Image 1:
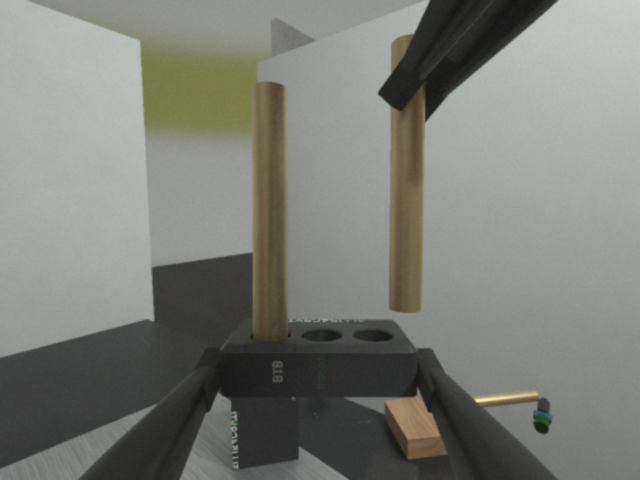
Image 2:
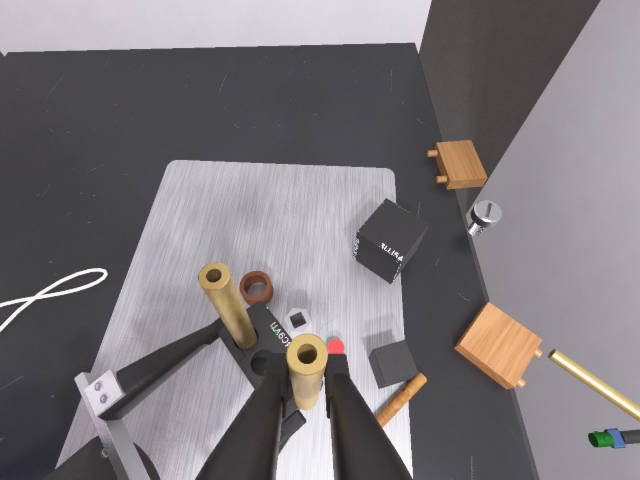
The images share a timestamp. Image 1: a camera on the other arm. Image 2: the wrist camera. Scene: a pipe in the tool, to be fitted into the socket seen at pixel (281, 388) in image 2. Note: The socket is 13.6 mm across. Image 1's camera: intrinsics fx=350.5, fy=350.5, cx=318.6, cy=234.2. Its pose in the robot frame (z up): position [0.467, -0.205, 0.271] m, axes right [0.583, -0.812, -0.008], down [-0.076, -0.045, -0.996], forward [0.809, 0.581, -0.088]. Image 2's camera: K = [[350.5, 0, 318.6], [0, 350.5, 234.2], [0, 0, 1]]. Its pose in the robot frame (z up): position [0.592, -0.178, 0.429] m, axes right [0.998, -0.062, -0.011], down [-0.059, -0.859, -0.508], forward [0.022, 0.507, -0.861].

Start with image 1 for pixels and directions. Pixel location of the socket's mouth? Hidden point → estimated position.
(372, 334)

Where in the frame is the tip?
(405, 308)

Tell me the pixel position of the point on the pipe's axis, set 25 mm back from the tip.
(406, 239)

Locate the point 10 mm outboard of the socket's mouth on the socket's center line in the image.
(372, 305)

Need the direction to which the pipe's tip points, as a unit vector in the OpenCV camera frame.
[0.00, 1.00, 0.04]

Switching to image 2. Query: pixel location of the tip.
(306, 397)

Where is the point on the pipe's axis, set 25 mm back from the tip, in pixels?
(306, 390)

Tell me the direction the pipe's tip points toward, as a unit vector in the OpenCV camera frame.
[-0.03, 0.53, 0.85]

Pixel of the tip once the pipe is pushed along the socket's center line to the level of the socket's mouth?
(306, 399)

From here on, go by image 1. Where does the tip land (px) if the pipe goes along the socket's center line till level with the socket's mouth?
(405, 328)

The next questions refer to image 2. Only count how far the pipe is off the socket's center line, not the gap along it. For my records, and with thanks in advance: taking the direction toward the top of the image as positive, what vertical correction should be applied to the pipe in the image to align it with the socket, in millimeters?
+5.5 mm

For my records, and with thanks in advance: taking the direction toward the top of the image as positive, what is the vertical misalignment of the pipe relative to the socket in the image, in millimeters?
-5.5 mm

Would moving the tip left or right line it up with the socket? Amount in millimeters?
13.4 mm left
